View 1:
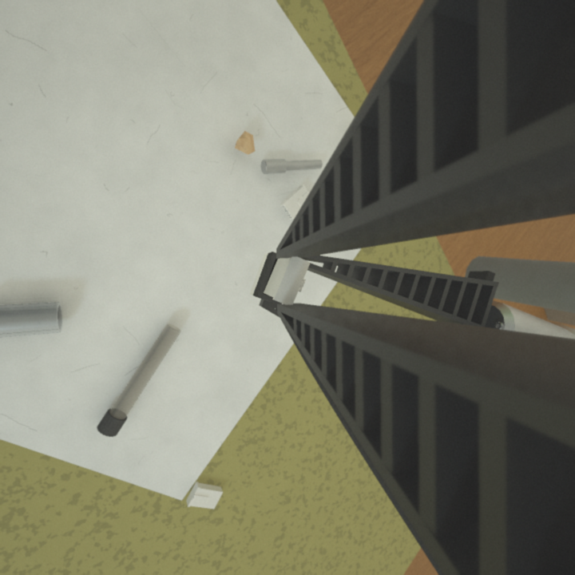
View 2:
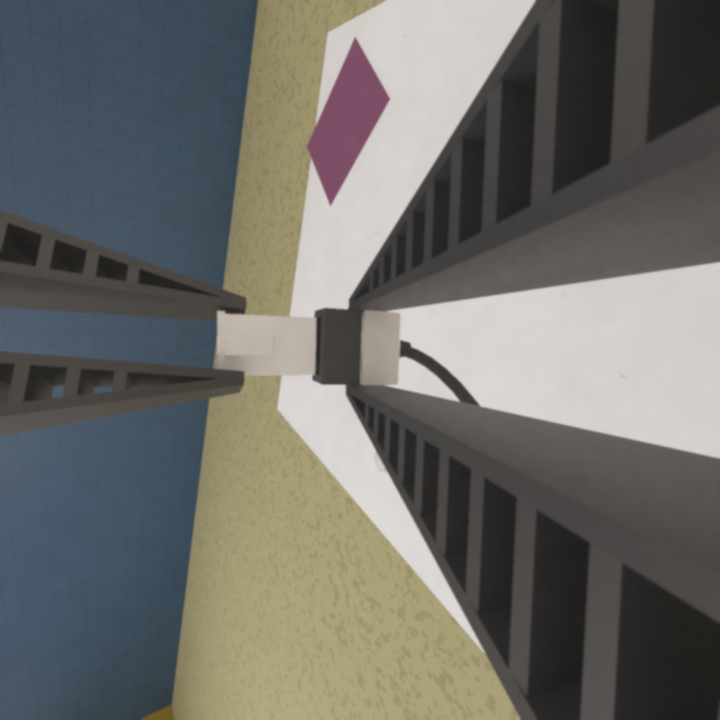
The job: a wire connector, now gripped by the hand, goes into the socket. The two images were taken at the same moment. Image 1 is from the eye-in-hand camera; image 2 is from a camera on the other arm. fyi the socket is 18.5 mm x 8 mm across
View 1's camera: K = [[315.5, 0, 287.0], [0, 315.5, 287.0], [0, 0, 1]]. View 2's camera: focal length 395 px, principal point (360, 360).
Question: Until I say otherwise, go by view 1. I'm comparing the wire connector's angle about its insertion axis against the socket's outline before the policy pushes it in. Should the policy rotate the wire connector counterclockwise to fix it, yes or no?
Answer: Yes.
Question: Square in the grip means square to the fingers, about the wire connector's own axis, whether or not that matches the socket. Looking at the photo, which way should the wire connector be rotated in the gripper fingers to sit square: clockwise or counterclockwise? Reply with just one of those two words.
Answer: counterclockwise
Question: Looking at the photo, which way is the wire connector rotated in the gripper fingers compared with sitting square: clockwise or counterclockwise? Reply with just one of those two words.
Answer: clockwise
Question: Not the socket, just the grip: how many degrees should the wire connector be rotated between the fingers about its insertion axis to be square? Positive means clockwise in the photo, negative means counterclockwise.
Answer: -24°
